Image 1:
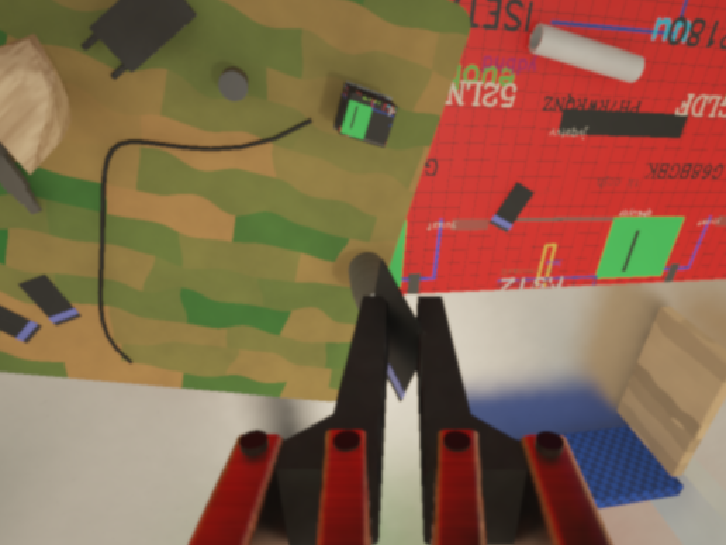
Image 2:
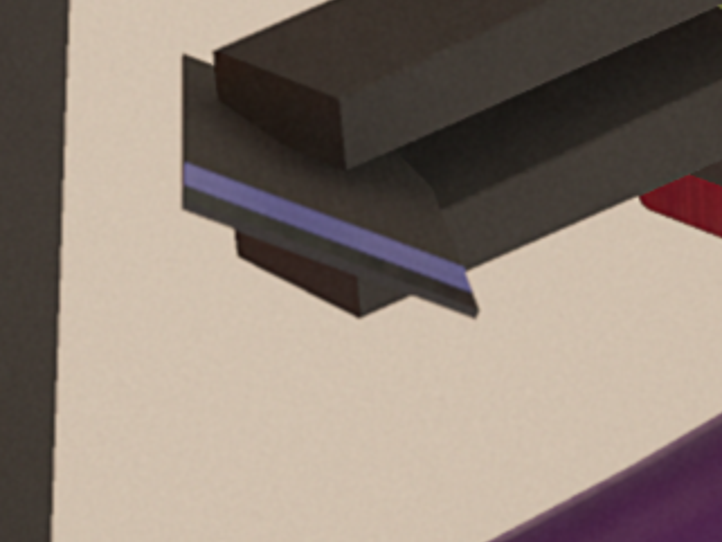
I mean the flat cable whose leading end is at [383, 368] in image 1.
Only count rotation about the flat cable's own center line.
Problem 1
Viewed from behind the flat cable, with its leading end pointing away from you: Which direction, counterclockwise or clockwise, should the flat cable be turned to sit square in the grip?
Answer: Clockwise
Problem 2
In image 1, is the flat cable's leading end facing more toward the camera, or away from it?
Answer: Away
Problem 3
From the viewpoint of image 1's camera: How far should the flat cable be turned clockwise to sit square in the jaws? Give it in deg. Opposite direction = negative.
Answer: 28
